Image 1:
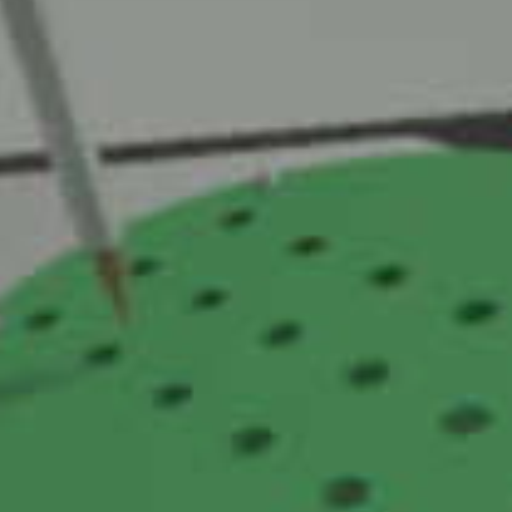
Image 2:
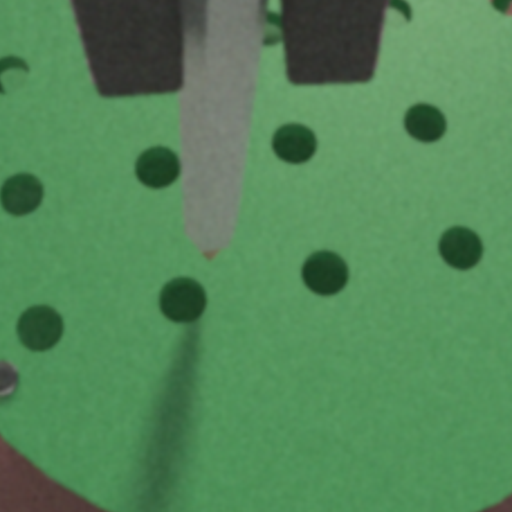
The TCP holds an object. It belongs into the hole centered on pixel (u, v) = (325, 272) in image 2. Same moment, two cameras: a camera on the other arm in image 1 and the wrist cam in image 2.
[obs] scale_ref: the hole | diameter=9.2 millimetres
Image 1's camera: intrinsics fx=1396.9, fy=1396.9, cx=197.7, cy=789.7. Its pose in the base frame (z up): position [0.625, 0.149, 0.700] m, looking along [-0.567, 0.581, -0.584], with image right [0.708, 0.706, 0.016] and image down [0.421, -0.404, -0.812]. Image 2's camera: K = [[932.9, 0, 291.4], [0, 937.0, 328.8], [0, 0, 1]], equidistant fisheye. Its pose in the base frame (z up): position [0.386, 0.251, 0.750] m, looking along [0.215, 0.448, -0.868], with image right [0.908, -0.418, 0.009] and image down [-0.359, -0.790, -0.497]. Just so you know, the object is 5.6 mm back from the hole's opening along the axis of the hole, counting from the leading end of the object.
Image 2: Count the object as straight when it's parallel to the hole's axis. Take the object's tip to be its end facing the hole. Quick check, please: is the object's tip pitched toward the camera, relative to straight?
No
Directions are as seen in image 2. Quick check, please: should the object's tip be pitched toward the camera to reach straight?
Yes
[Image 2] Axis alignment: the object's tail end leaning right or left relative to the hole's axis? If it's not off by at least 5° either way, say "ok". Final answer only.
ok
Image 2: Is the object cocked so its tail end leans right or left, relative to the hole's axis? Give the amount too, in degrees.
2° right
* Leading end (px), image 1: (129, 328)
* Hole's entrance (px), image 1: (171, 395)
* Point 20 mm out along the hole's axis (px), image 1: (146, 300)
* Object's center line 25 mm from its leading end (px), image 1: (91, 211)
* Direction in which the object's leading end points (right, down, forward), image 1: [0.25, 0.66, 0.71]
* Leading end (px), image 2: (209, 258)
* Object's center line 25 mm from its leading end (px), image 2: (211, 215)
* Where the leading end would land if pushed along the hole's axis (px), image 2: (209, 268)
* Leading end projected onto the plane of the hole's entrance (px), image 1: (136, 353)
